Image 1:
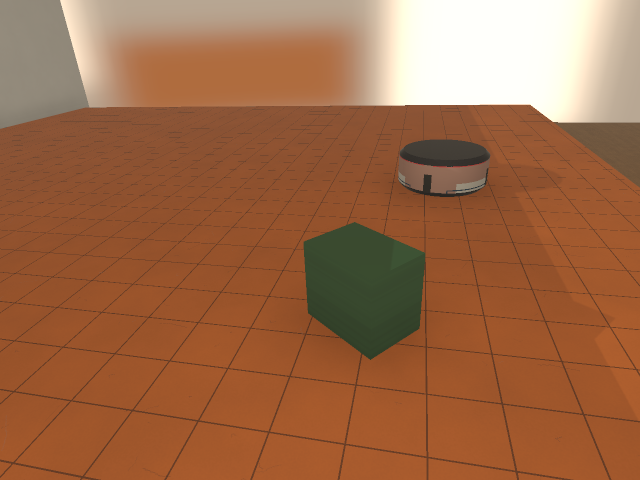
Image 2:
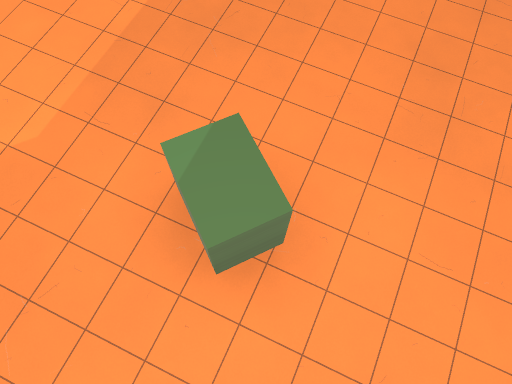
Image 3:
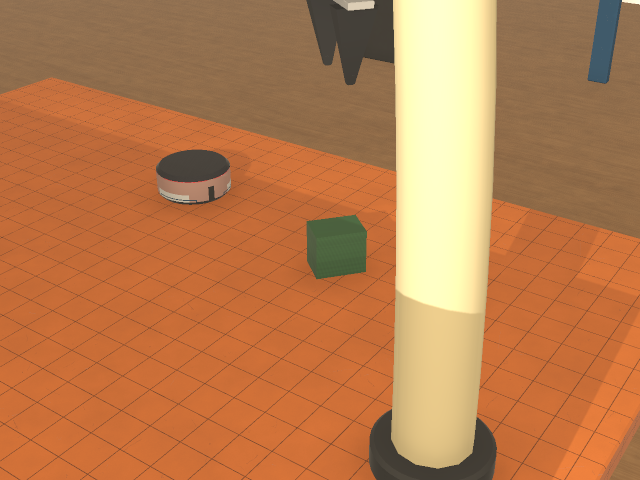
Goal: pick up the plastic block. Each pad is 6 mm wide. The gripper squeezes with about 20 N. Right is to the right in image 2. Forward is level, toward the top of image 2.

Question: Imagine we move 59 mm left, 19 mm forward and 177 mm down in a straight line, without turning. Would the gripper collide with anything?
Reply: No.
